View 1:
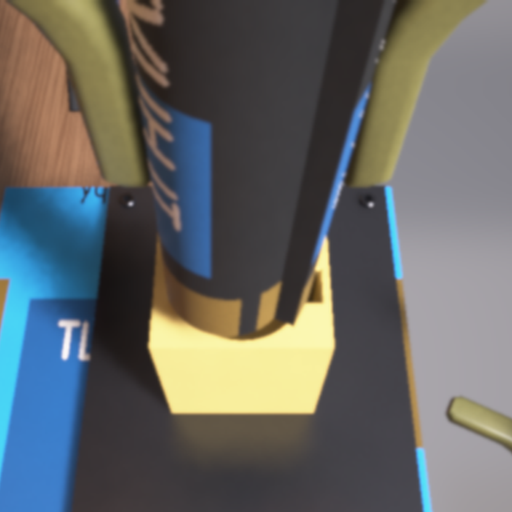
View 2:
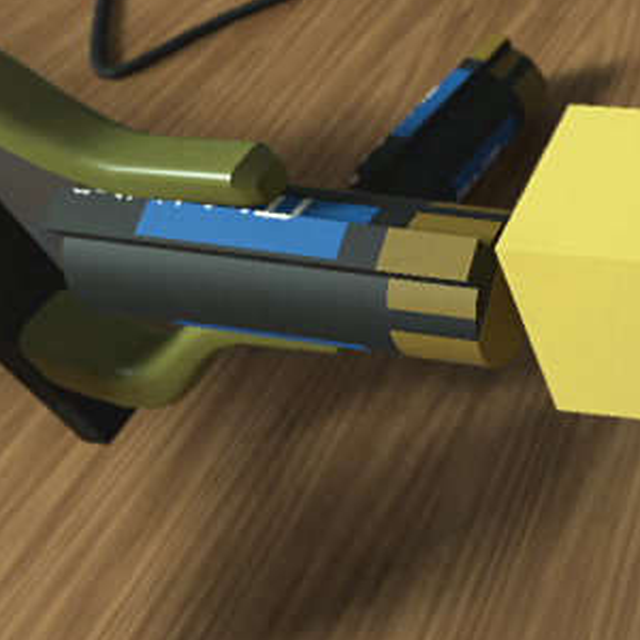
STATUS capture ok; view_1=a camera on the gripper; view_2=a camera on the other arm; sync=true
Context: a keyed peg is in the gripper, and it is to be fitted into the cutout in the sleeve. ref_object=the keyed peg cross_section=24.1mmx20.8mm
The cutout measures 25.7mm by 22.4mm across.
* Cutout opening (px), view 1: (241, 285)
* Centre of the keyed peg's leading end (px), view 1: (226, 282)
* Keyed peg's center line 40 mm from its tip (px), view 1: (235, 76)
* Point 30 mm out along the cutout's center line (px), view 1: (240, 164)
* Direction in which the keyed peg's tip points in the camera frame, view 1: [-0.06, 0.38, 0.92]
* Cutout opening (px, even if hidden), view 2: (563, 259)
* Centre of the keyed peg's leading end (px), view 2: (510, 288)
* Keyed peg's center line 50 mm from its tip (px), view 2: (164, 245)
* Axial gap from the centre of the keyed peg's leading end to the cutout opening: 6.6 mm
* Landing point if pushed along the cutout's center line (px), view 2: (558, 293)
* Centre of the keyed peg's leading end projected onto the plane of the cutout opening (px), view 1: (227, 302)
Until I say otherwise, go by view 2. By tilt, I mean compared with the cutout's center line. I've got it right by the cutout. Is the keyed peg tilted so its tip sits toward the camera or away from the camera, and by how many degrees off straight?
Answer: Tip away from the camera, 3°
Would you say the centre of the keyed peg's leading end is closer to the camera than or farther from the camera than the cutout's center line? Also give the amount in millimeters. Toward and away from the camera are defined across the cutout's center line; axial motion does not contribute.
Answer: Closer, 0.4 mm
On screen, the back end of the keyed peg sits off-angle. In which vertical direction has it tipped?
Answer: Up
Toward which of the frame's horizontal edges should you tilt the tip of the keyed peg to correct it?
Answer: Toward the top edge
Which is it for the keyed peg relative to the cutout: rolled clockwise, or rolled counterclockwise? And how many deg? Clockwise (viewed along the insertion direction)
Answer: Clockwise, 25°
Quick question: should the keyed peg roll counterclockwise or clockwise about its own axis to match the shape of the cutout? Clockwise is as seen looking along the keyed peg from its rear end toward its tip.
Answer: Counterclockwise
